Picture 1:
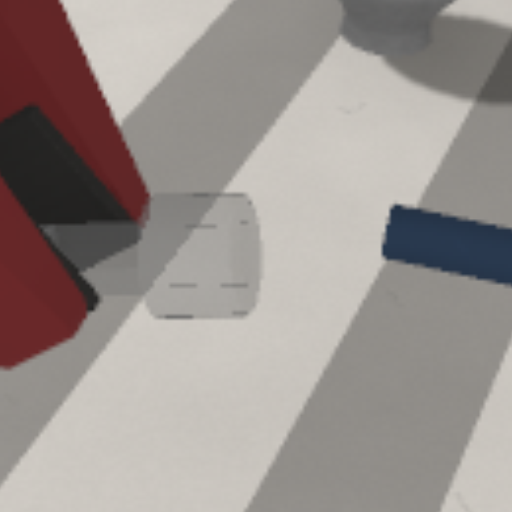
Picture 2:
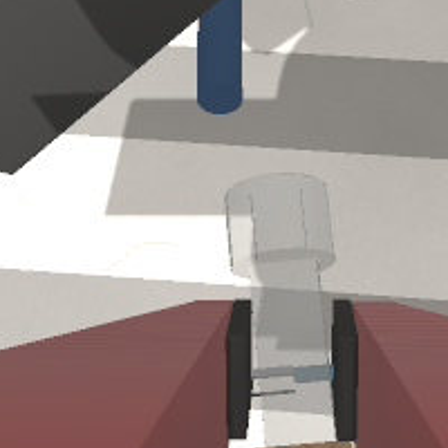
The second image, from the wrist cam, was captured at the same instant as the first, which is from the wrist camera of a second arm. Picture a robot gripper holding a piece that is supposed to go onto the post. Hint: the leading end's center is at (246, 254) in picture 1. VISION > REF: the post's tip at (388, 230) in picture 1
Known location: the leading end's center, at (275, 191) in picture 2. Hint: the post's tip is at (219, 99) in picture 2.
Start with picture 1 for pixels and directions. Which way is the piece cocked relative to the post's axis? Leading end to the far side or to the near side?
Near side
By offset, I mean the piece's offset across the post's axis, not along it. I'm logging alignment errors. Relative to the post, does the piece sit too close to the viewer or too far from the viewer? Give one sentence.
It sits too close to the viewer.
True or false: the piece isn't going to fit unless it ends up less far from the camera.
False
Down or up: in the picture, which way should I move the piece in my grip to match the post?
up
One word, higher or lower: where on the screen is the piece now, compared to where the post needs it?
lower
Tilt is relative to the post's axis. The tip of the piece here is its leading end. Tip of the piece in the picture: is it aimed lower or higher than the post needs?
higher
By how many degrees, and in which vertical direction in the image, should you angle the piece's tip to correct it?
14° down
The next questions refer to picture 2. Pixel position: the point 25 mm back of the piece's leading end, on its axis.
(298, 417)
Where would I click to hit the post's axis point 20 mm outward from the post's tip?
(219, 250)
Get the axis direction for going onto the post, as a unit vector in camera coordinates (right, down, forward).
[-0.02, -0.89, 0.45]
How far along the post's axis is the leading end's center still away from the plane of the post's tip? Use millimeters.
11.8 mm
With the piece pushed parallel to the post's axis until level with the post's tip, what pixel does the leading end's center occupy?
(273, 106)
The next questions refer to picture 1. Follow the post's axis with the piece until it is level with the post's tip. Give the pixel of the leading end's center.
(372, 281)
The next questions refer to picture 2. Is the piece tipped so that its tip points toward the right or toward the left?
Its tip points toward the left.
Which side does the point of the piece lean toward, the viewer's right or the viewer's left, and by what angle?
The viewer's left, 5°
